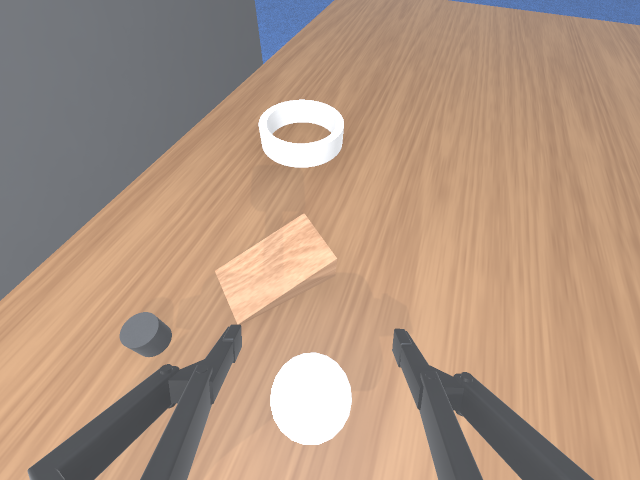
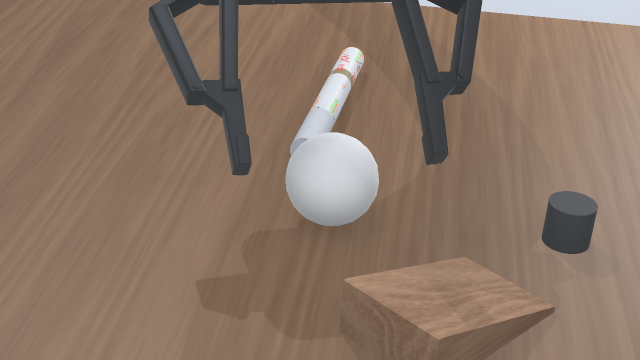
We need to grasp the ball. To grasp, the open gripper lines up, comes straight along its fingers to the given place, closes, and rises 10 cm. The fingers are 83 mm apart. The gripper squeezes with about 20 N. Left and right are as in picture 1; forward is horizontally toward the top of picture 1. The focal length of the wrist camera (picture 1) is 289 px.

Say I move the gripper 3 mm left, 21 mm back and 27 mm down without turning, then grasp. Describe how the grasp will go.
It's held firmly, and lifts cleanly.

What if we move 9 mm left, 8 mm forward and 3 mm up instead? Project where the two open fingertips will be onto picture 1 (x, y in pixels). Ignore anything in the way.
(226, 319) and (375, 323)

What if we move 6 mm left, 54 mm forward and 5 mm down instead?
(246, 258) and (369, 261)
